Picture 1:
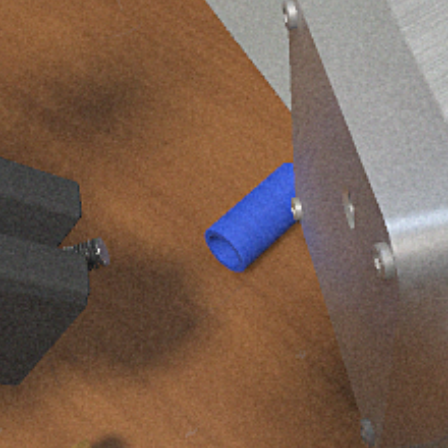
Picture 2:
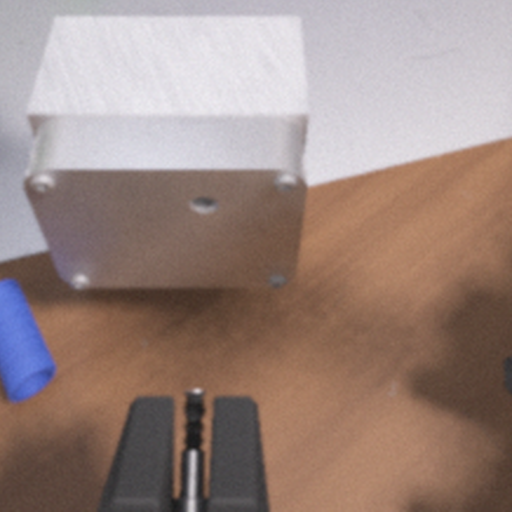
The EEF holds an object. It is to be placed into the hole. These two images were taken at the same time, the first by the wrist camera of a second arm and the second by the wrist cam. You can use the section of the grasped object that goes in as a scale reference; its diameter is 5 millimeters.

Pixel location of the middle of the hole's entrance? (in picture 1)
(348, 207)
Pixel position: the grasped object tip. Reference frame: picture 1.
(103, 250)
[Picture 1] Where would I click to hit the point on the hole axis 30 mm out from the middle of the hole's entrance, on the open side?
(168, 243)
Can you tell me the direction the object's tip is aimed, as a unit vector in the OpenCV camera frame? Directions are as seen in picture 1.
[0.95, -0.32, -0.04]
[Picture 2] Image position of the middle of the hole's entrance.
(204, 205)
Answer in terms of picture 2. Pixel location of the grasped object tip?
(195, 391)
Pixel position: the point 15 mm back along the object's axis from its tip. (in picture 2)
(192, 489)
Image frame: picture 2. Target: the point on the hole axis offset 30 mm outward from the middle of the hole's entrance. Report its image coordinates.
(198, 338)
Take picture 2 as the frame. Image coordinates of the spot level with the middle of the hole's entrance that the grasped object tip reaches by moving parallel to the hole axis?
(203, 202)
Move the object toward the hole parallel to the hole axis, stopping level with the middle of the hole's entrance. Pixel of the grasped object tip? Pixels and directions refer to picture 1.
(348, 202)
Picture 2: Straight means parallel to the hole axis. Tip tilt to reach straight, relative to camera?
11° away from the camera.
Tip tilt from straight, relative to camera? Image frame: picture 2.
11° toward the camera.
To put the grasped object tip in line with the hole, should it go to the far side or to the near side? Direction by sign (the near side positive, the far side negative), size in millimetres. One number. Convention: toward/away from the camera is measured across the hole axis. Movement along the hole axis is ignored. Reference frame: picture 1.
-1
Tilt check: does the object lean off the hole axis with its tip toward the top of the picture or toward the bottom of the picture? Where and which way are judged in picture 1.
Up
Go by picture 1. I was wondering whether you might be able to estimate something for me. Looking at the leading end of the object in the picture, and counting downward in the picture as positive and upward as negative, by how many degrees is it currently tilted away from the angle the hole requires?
-7°
